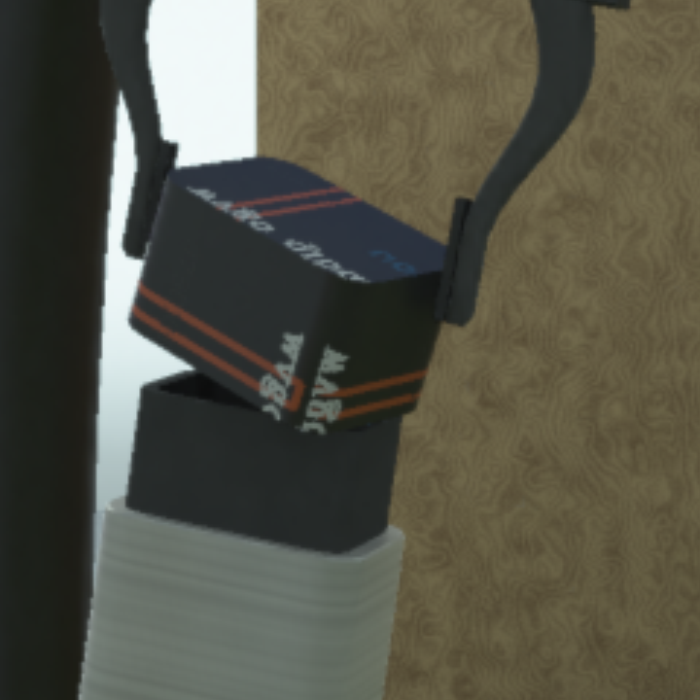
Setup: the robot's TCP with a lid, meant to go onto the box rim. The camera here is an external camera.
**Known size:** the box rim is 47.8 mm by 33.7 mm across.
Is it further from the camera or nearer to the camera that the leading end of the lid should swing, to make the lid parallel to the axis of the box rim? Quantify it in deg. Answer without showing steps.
12° nearer
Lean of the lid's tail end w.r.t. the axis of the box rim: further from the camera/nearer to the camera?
nearer
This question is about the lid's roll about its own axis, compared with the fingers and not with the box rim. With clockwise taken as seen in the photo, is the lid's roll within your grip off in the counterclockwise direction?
No
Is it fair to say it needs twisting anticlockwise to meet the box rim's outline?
Yes
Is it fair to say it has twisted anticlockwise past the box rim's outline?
No
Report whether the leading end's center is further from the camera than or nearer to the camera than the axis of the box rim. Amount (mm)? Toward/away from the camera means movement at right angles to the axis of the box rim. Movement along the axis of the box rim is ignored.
Unclear from this view: probably between 8 mm nearer and 6 mm further. A closer look or another angle would help.
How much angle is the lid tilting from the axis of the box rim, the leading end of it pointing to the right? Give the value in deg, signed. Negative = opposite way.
-8
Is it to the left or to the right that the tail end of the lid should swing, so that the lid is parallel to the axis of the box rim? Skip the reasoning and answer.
left
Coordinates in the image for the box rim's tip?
(273, 399)
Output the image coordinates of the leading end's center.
(271, 363)
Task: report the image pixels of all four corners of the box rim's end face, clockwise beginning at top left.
(133, 387), (193, 367), (409, 411), (358, 433)
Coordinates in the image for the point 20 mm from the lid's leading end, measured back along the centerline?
(297, 273)
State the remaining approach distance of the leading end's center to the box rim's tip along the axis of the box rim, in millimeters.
8 mm
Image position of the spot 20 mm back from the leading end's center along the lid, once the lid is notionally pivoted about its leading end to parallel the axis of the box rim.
(285, 265)
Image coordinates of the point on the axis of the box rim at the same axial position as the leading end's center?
(278, 360)
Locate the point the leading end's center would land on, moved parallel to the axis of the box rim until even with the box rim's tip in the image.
(266, 402)
